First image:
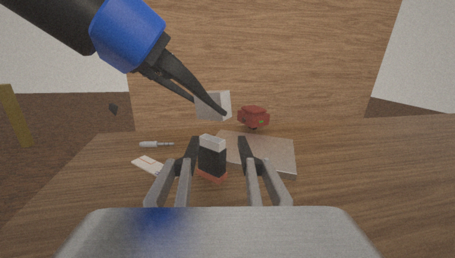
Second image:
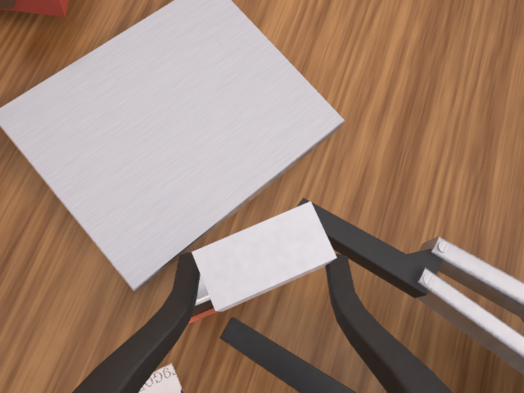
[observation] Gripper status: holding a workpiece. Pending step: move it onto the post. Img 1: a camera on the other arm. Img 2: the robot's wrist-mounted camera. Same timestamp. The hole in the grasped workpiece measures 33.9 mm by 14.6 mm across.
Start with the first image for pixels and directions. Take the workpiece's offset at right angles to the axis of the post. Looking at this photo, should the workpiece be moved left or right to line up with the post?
It should be moved left.
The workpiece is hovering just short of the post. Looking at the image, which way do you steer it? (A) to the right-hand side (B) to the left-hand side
B
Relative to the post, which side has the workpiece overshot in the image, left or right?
Right
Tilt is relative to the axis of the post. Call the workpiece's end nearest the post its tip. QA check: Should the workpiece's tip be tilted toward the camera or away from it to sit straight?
The tip should be tilted 4° away from the camera.
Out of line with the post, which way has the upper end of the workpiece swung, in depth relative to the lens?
Away from the lens
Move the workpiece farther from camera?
Yes
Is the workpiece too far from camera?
No
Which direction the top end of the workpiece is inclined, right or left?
It is inclined to the left.
